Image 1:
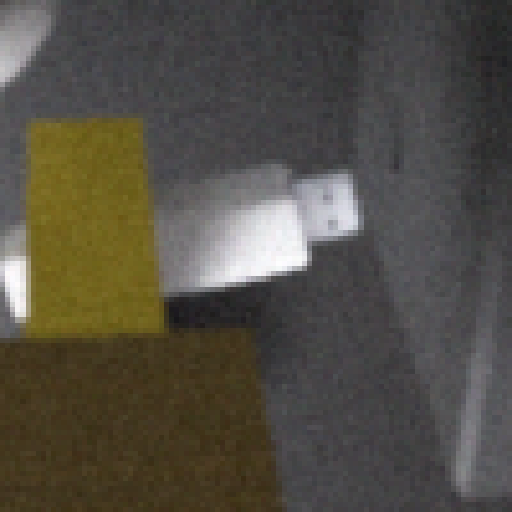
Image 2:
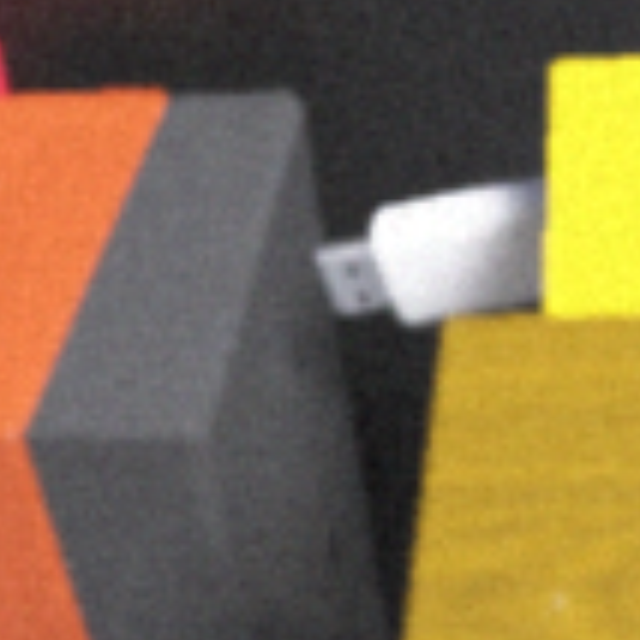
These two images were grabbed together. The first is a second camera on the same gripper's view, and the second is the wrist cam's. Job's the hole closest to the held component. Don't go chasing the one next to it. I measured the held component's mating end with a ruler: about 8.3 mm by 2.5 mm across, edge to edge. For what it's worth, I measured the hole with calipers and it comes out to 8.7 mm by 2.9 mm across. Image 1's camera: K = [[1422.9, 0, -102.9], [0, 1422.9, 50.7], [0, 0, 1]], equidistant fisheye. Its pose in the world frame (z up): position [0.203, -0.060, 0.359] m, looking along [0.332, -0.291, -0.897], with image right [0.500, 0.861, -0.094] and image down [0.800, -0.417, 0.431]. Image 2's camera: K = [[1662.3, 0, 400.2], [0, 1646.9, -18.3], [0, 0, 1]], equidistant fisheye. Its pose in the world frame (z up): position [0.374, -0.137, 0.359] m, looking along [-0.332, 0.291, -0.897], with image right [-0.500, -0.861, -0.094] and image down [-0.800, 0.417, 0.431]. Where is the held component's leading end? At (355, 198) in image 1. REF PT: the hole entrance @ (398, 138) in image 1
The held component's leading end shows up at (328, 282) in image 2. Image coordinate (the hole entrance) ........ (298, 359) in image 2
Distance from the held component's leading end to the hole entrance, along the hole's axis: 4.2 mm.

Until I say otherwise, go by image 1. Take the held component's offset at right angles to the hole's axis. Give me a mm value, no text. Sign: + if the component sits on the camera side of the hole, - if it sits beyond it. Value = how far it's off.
-6.2
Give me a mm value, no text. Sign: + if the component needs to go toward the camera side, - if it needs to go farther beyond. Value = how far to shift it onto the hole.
6.2
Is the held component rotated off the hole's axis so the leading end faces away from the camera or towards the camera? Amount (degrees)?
6 degrees towards
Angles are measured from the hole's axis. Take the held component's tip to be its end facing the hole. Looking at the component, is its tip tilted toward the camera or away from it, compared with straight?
toward
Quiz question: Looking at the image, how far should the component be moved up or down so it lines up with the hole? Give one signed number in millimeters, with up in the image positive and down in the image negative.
+6.4 mm
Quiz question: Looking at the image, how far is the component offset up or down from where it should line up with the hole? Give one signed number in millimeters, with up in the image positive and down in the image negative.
-6.4 mm
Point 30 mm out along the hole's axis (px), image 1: (133, 153)
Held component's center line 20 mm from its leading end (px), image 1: (188, 237)
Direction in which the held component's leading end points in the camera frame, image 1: [0.95, -0.24, -0.21]
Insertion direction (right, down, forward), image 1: [0.99, -0.05, -0.13]
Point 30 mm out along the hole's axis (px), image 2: (580, 352)
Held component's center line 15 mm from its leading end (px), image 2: (466, 254)
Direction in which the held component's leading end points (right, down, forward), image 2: [-0.95, 0.24, 0.21]
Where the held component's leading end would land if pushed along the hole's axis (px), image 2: (289, 283)
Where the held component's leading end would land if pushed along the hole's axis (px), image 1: (389, 195)
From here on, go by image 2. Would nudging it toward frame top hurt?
Yes
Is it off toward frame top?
Yes
